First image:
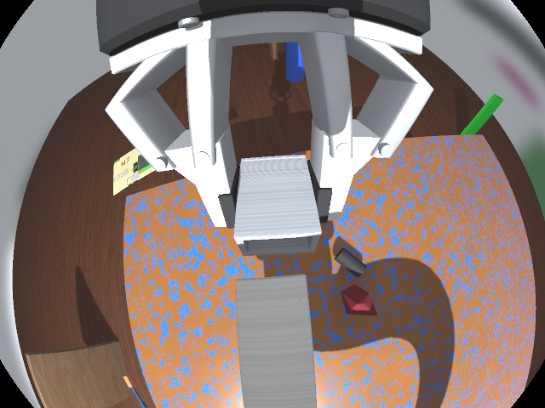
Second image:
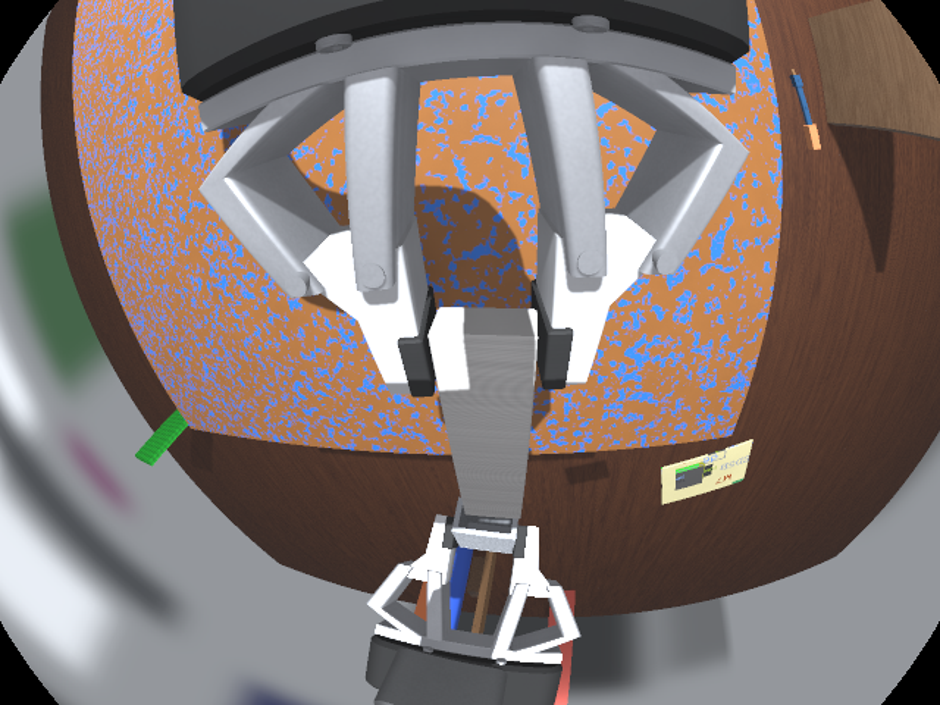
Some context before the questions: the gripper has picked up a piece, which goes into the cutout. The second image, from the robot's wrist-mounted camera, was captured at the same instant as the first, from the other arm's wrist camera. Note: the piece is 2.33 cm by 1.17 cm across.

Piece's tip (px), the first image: (271, 278)
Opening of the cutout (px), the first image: (278, 245)
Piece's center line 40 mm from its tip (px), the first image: (279, 385)
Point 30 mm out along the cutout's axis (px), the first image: (283, 331)
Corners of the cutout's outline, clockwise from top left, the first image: (242, 240), (313, 236), (309, 249), (248, 253)
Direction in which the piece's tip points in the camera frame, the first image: [-0.07, -0.87, 0.50]
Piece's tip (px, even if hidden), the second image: (493, 505)
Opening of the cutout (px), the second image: (486, 518)
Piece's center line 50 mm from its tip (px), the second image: (490, 438)
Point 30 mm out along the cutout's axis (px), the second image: (484, 497)
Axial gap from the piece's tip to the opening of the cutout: 11.4 mm
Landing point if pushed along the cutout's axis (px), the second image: (494, 512)
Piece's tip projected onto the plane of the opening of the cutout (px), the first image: (270, 249)
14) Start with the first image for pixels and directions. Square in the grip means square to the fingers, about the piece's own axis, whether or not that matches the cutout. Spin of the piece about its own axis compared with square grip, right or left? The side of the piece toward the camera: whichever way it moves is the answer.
Right
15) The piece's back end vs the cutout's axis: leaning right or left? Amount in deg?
Right, 2°
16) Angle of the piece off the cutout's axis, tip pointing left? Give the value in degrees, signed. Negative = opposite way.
2
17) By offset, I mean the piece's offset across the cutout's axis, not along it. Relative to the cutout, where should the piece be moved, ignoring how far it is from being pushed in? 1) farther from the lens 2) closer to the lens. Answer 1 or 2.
2
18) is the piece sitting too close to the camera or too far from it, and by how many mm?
too far from the camera, 3.3 mm
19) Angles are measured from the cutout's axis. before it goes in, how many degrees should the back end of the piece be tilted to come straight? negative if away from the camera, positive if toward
+6°
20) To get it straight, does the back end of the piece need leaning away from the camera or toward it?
Toward the camera
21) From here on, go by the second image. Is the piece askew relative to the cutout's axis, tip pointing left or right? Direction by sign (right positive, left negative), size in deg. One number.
0
